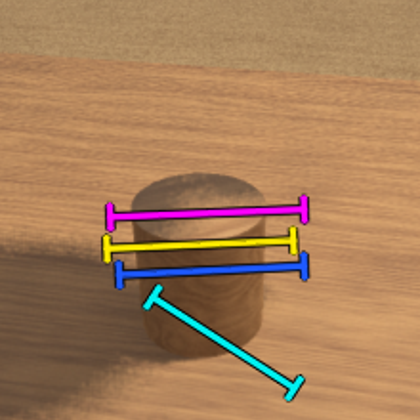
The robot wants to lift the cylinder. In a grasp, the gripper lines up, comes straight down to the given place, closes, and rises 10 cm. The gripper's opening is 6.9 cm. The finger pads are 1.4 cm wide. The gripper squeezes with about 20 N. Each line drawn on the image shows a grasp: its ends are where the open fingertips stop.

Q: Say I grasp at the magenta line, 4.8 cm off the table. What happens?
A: It's held firmly, and lifts cleanly.
